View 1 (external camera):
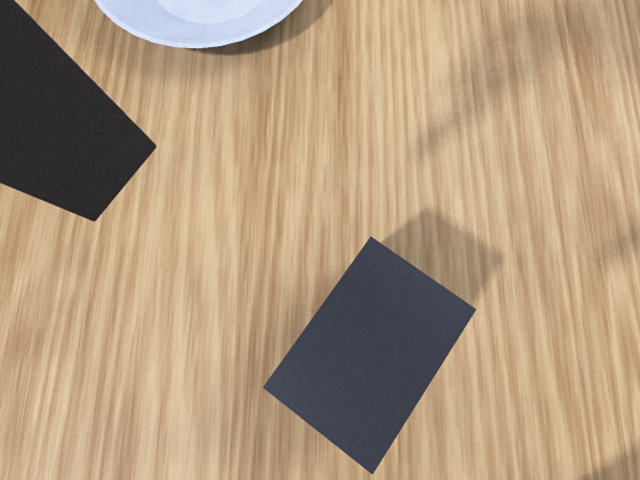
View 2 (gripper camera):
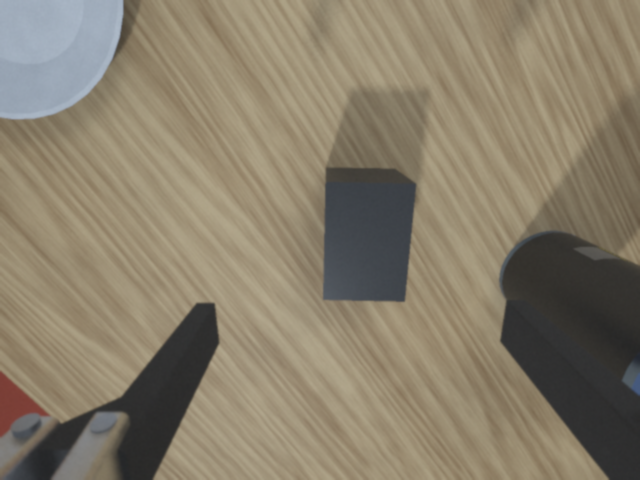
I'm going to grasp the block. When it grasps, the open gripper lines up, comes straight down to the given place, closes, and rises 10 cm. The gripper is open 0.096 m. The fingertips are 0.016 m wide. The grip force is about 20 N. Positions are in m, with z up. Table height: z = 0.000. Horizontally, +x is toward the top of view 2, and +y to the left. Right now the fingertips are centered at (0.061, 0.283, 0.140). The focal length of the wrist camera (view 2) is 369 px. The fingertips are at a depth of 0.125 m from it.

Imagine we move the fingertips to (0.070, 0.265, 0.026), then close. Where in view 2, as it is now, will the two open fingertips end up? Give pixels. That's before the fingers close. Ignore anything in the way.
(295, 214) and (450, 212)

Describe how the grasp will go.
It's held firmly, and lifts cleanly.
